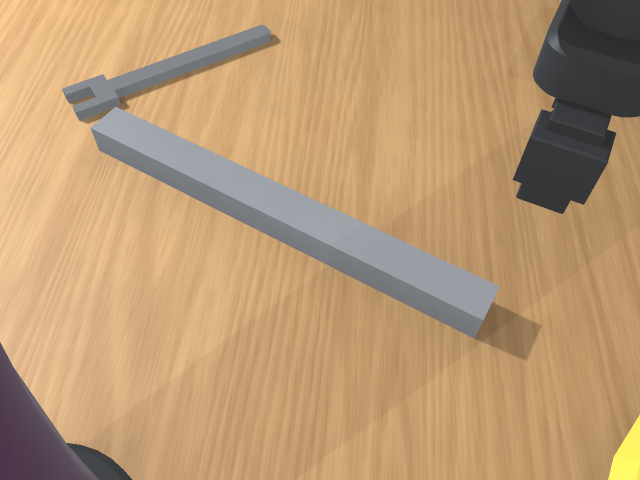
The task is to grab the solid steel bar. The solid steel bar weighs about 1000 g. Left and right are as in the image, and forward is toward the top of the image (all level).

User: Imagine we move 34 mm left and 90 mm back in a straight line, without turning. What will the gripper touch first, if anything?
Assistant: Nothing
